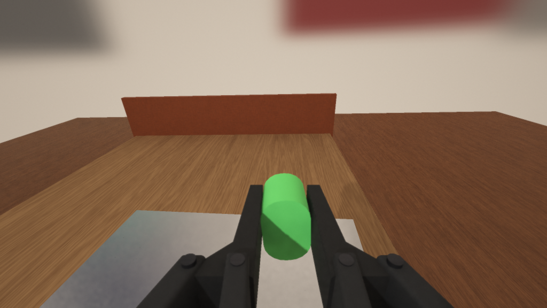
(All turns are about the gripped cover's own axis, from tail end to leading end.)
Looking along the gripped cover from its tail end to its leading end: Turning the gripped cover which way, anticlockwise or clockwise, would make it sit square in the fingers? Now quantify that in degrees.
Clockwise, 4°
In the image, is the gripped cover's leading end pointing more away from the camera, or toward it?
Away
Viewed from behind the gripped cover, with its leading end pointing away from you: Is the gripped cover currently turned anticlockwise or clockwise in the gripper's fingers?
Anticlockwise
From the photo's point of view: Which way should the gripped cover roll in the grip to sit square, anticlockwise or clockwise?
Clockwise
